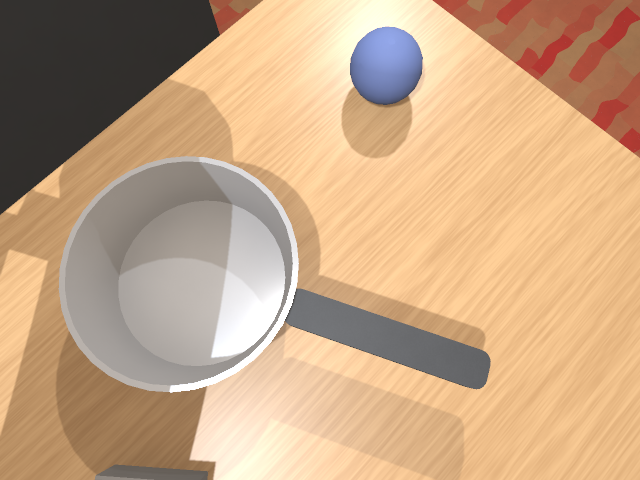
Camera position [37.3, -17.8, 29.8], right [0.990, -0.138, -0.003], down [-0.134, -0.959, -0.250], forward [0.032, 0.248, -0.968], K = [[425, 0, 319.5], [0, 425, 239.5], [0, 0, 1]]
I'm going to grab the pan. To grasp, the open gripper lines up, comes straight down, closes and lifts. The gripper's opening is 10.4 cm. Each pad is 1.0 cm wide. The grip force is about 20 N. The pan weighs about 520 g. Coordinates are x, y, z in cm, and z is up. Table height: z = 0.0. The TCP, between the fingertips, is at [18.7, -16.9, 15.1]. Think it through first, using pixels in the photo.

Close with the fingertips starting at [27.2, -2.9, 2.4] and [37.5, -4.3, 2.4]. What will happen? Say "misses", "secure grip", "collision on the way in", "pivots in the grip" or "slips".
Open fingertips: [149, 154] and [296, 153]
Their height above the table: 2.4 cm
Way in: clear.
Between the pads: nothing. They close 1.1 cm to the side of it.
Answer: misses
